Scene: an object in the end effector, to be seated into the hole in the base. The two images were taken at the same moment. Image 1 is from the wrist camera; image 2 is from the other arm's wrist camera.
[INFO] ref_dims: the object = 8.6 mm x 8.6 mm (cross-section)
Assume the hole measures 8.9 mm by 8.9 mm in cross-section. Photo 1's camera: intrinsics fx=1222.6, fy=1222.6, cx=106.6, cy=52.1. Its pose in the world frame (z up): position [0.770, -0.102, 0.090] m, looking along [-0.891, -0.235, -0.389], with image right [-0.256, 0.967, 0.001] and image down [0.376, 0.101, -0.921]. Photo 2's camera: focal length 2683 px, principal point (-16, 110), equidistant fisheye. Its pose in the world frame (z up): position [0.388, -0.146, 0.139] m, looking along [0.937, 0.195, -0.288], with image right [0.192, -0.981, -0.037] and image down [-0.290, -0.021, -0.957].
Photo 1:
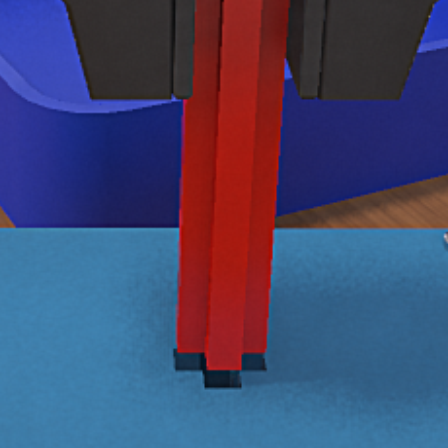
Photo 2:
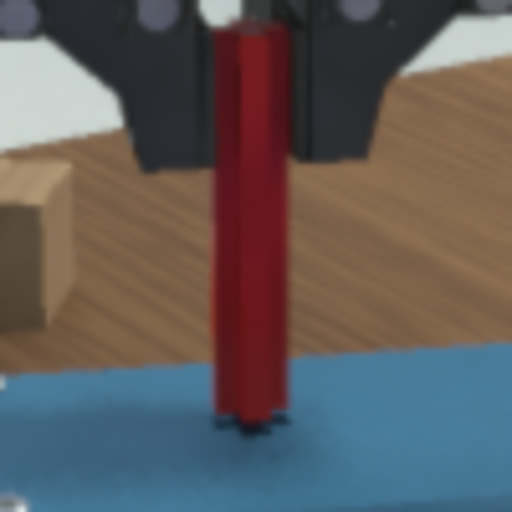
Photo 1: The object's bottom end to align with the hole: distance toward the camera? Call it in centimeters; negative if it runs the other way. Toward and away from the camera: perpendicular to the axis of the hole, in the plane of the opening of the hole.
0.01
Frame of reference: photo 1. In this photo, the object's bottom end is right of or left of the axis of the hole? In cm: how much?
0.00 cm
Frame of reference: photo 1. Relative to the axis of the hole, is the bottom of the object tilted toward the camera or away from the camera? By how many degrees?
0 deg
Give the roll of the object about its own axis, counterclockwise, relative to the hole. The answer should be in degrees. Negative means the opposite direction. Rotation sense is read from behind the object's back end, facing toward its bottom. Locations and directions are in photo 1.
0
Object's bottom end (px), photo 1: (220, 344)
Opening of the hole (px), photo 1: (219, 359)
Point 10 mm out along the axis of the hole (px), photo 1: (223, 273)
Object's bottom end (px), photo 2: (250, 407)
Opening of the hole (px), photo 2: (250, 420)
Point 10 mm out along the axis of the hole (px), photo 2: (250, 340)
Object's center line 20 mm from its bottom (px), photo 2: (249, 244)
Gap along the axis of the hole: 0.17 cm
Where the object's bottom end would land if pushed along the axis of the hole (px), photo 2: (250, 421)
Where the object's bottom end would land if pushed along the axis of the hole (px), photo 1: (219, 359)
